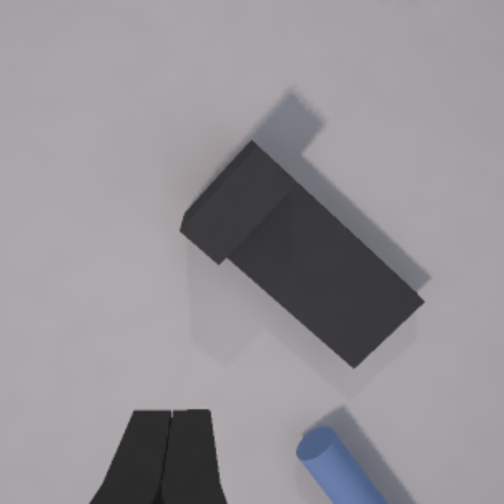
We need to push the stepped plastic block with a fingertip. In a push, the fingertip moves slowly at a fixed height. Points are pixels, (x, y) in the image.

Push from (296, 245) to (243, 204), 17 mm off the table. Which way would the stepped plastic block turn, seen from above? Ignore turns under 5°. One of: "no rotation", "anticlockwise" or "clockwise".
no rotation
